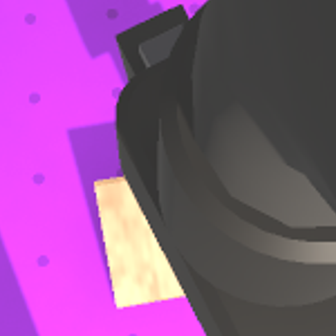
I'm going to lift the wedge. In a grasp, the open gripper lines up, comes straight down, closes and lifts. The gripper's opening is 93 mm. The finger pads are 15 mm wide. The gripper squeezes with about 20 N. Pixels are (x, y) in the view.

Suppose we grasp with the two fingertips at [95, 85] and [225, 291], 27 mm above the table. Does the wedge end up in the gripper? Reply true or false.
false
